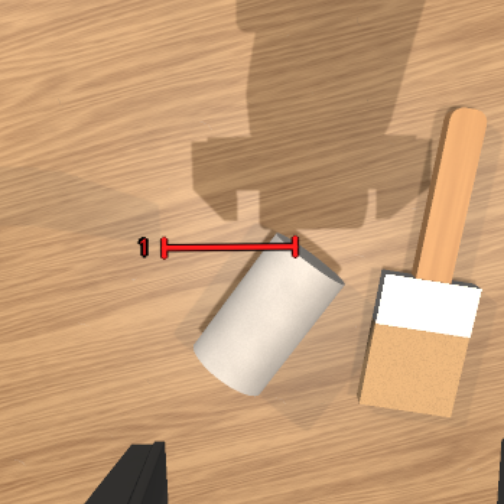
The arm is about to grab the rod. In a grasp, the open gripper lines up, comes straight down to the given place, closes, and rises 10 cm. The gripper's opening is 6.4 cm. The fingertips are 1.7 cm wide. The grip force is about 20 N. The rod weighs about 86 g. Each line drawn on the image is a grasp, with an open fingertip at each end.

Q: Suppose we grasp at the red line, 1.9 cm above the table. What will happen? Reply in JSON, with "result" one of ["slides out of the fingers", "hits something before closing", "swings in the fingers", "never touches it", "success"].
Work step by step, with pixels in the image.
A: Open fingertips: (164, 248) and (295, 246)
Way in: a finger hits the rod at (307, 268).
Answer: {"result": "hits something before closing"}
